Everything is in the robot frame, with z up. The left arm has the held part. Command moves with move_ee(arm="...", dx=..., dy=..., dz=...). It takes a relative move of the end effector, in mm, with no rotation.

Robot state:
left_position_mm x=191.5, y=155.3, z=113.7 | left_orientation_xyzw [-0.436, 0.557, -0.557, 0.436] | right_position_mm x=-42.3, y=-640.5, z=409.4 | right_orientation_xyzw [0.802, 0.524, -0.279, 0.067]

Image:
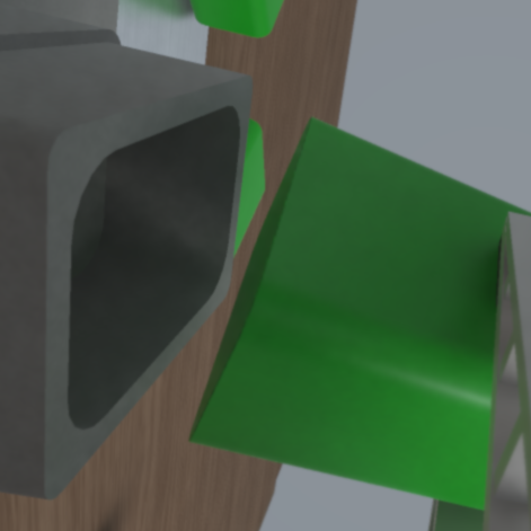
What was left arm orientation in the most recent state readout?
[-0.436, 0.557, -0.557, 0.436]
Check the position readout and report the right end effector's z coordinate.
409.4 mm
